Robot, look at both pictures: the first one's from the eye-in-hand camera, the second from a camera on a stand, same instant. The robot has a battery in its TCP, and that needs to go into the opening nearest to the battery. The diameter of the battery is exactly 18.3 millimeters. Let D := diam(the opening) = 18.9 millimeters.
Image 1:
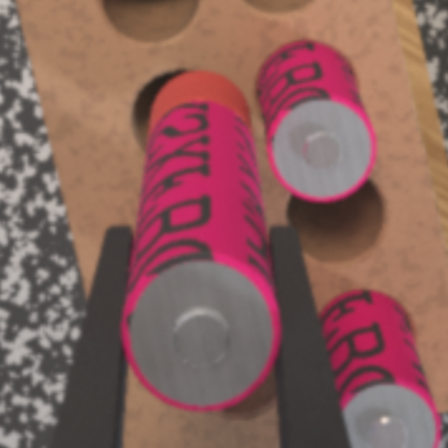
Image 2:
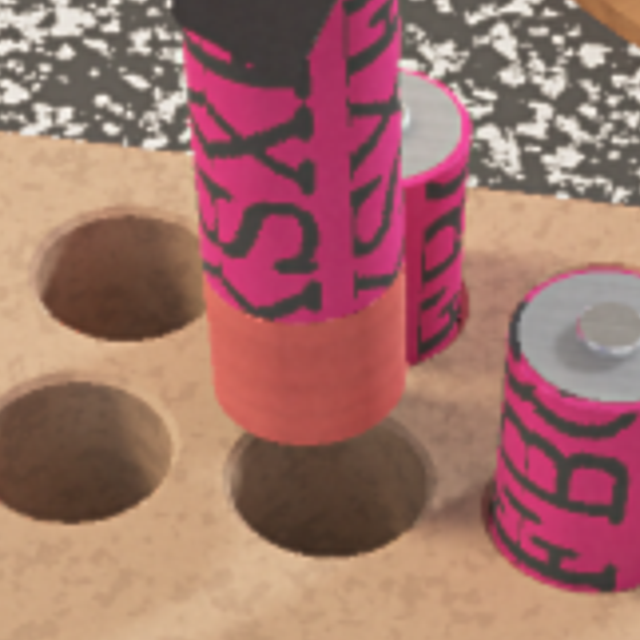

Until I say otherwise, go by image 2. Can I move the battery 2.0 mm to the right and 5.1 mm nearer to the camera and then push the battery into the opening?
No. Tilt the battery's tail end 3° to the right, pivoting on its tip. Then make that move, and slide it straight in.
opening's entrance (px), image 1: [179, 121]
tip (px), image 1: [200, 120]
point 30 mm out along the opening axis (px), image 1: [175, 202]
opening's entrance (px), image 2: [329, 479]
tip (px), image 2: [309, 379]
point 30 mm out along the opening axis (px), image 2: [334, 245]
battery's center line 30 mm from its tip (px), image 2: [295, 129]
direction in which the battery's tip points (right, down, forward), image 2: [0.04, 0.68, 0.73]
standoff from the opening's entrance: 8.2 mm
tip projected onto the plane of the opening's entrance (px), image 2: [309, 439]
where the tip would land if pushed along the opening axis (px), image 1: [200, 101]
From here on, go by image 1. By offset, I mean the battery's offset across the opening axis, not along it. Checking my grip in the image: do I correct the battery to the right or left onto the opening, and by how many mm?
Left, 3.9 mm
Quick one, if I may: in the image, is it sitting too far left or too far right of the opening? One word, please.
right
